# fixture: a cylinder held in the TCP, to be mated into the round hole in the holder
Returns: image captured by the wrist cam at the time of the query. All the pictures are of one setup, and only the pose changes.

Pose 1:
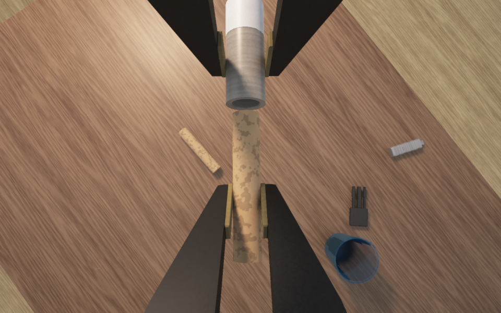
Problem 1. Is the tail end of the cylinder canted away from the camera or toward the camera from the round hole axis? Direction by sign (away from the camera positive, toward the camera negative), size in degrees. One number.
0.0

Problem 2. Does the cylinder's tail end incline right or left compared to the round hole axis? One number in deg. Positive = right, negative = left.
0.0

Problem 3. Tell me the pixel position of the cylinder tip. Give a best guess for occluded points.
(245, 114)

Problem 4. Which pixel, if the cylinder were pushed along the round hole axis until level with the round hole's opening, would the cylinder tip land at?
(245, 104)

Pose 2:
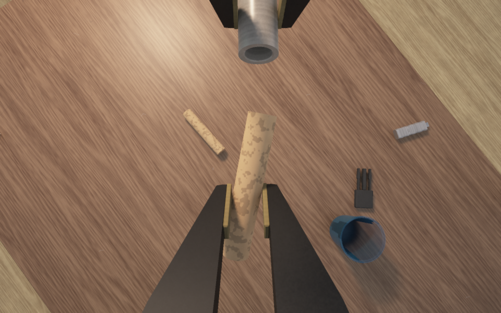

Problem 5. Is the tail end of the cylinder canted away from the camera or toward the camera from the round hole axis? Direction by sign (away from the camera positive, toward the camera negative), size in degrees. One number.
16.9

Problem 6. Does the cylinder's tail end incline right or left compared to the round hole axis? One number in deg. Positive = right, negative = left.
-12.3

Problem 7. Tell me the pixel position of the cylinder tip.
(262, 113)

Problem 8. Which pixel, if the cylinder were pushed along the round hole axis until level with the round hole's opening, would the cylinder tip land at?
(261, 49)

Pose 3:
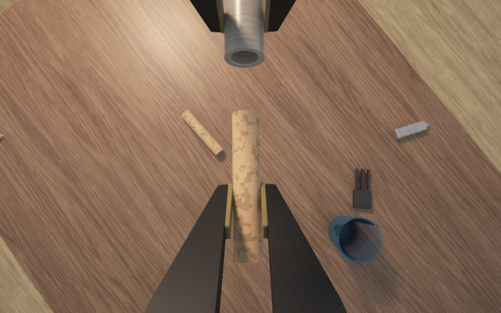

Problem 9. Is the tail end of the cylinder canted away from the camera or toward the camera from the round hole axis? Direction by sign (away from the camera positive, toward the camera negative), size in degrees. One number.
-0.6

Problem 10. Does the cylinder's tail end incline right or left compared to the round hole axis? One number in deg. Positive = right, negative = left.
0.3

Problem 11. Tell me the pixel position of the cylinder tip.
(245, 114)

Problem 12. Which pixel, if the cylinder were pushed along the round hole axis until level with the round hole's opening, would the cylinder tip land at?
(244, 62)

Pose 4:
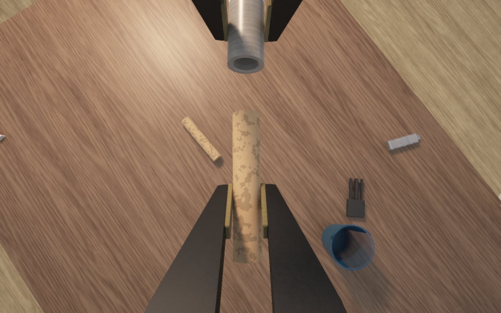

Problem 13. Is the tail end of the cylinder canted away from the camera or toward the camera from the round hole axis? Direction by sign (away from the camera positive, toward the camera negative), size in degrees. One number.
2.2

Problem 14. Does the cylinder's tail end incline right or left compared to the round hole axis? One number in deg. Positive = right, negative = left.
1.5

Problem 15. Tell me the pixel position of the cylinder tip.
(245, 114)

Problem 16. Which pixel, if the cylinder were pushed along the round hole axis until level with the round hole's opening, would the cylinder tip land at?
(246, 59)

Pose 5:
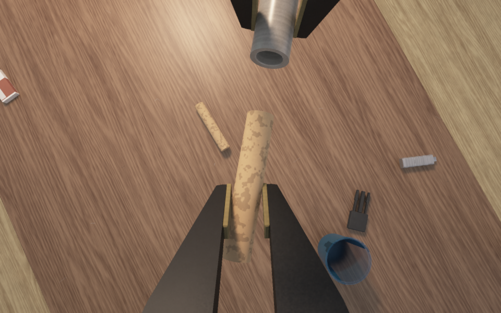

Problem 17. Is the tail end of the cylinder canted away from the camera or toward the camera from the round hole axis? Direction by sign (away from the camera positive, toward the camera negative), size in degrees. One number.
1.6

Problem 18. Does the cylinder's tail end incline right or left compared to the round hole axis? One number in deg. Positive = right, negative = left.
0.0

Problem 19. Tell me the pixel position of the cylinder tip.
(260, 114)

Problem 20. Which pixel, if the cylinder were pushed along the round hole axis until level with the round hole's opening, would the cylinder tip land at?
(269, 61)

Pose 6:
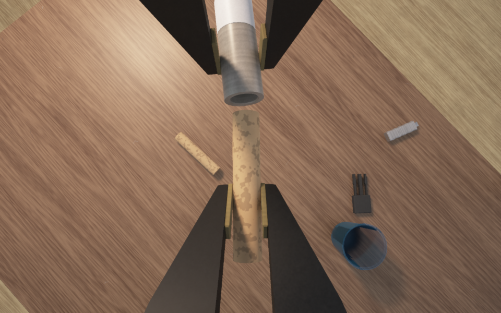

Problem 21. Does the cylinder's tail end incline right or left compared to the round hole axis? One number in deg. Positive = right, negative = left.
-5.7

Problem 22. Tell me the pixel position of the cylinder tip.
(245, 114)

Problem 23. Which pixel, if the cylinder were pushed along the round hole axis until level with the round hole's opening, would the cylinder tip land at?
(244, 99)

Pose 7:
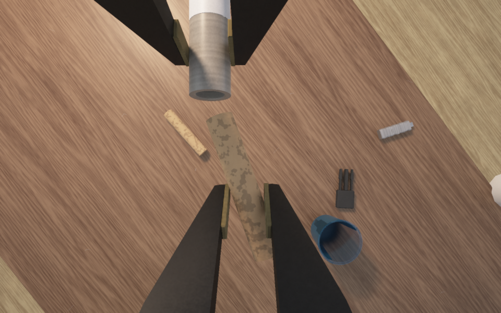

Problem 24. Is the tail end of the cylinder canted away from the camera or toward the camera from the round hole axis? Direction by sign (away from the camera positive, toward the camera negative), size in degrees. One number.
-2.4

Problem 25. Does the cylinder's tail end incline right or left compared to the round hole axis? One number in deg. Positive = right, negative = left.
18.7

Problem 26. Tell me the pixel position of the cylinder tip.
(219, 117)

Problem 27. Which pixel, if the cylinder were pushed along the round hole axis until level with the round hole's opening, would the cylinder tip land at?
(219, 96)

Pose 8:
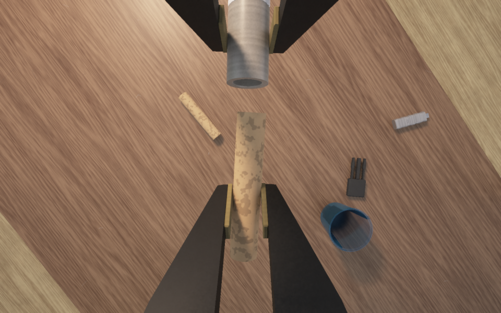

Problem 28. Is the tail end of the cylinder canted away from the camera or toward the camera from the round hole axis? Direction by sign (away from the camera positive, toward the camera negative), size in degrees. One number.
9.1

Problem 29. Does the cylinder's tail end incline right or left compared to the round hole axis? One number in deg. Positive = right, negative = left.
-2.1

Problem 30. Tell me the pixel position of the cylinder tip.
(251, 112)

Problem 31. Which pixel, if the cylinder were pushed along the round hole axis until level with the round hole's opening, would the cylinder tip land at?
(252, 80)
